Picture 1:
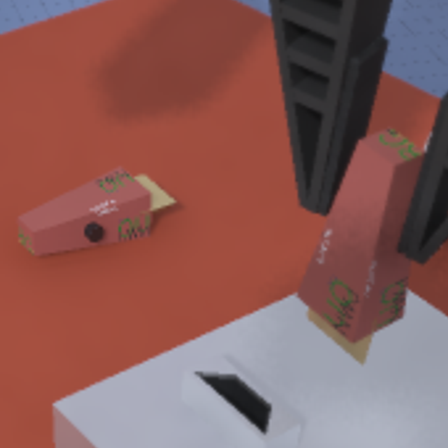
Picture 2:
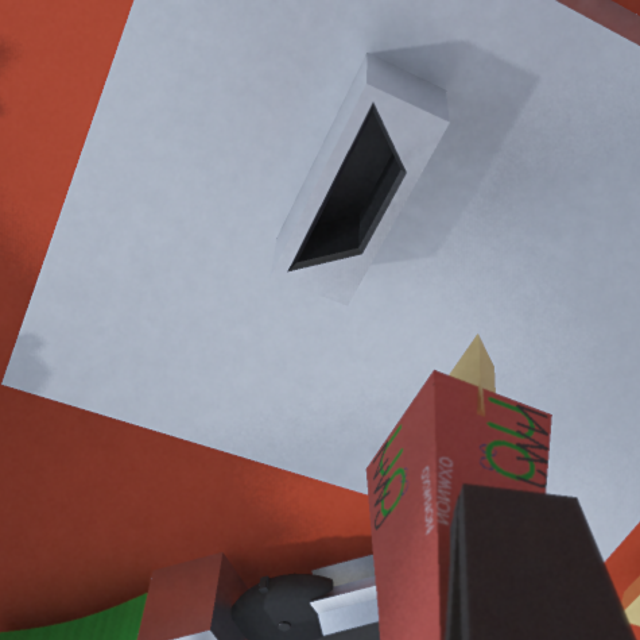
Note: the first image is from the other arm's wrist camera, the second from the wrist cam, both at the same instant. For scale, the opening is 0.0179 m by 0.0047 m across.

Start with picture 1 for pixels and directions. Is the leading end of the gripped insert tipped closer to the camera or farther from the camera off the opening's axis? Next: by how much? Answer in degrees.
Farther, 4°
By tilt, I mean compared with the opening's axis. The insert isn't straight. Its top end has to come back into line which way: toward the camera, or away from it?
away
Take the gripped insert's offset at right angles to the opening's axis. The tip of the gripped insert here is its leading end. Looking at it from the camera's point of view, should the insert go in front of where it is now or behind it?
front
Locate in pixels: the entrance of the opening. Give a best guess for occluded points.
(241, 396)
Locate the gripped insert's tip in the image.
(341, 338)
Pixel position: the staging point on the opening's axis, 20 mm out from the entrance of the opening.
(253, 303)
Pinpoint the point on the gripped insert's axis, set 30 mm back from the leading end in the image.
(381, 185)
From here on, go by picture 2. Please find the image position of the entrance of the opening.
(356, 203)
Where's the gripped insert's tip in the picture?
(457, 388)
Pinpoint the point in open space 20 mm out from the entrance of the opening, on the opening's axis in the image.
(350, 331)
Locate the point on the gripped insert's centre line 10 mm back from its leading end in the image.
(457, 468)
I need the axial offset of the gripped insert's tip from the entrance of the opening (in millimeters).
11.7 mm
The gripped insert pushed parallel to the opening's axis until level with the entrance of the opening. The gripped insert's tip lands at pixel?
(450, 314)
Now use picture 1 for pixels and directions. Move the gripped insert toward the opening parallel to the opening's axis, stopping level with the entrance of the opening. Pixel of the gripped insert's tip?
(329, 390)
